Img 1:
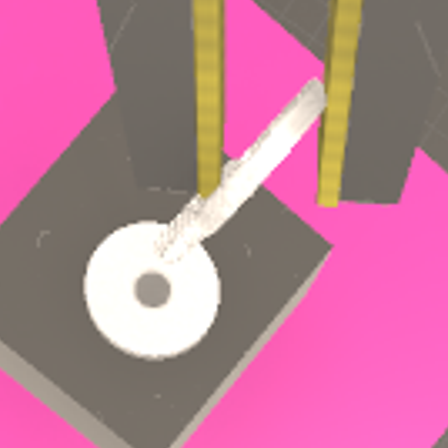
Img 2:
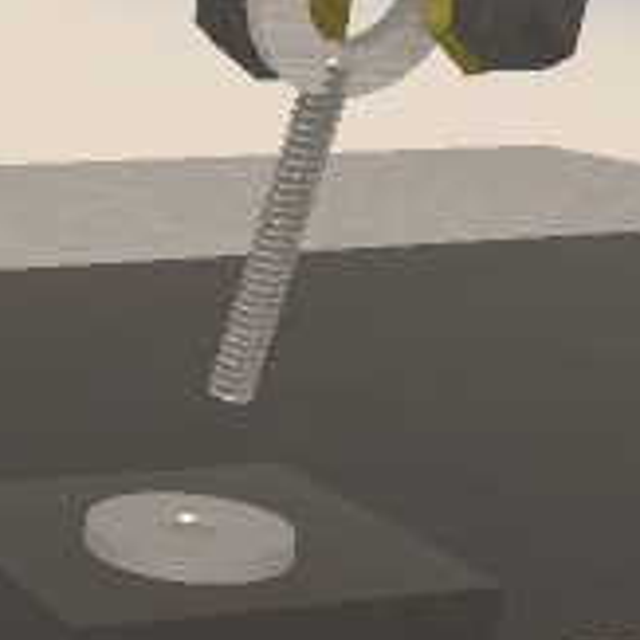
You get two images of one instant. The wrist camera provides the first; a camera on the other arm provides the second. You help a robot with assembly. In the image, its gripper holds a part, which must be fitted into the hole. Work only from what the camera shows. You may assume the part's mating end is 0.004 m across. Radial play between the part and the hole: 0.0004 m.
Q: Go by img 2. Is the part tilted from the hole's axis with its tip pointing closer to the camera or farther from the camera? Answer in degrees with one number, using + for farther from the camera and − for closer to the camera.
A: +6.9
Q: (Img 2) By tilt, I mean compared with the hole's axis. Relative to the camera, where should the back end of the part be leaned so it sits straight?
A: Away from the camera
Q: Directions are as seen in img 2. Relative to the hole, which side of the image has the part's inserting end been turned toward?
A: Left
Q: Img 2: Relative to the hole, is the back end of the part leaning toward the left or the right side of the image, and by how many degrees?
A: Toward the right side, 9.8 degrees
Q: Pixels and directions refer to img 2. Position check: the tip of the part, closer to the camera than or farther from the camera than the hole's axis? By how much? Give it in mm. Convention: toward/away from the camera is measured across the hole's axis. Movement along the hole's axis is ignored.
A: farther, 1 mm
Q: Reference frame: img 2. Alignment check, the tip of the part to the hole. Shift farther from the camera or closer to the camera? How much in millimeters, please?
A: closer, 1 mm
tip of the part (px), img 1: [169, 248]
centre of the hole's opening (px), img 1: [152, 288]
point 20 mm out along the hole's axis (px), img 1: [159, 240]
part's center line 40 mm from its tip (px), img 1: [276, 141]
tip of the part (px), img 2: [229, 393]
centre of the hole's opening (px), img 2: [190, 524]
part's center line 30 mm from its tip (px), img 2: [337, 47]
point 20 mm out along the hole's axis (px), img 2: [215, 299]
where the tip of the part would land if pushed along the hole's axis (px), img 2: [214, 523]
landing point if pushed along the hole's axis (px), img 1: [164, 276]
